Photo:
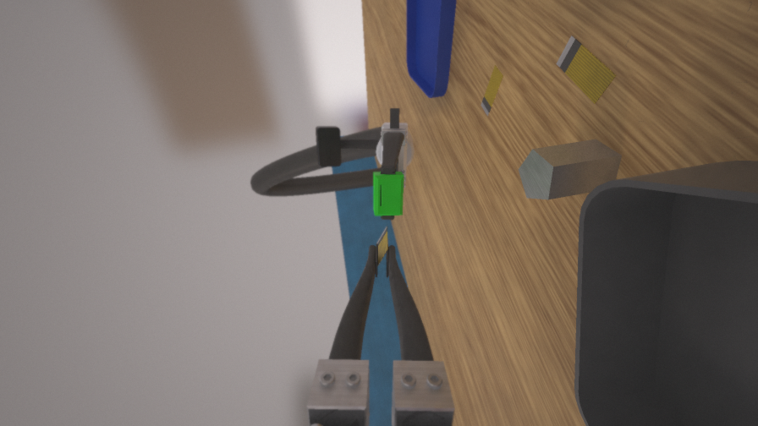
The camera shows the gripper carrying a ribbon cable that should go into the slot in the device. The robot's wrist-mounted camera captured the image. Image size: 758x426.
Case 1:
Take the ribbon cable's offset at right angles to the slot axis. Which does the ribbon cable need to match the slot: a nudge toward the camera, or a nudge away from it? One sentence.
It needs a nudge toward the camera.
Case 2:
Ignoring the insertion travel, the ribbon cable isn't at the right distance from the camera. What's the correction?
Bring it closer to the camera.
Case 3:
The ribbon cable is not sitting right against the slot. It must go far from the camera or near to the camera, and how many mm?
Near to the camera, by 31.8 mm.
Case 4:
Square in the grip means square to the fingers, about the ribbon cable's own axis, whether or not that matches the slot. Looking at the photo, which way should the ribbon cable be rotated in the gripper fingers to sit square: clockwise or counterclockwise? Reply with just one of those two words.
counterclockwise
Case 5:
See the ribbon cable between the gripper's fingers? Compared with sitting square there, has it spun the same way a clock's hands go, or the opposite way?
It has spun the same way as a clock's hands, by 28°.
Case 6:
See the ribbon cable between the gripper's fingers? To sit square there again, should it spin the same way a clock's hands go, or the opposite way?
It should spin the opposite way to a clock's hands, by 28°.
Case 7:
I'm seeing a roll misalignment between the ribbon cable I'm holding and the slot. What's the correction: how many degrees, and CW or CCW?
28° CCW
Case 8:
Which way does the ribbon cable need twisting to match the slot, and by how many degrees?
Counterclockwise, 28°
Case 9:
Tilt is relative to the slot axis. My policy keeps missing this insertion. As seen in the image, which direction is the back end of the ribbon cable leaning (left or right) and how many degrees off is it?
Left, 5 degrees
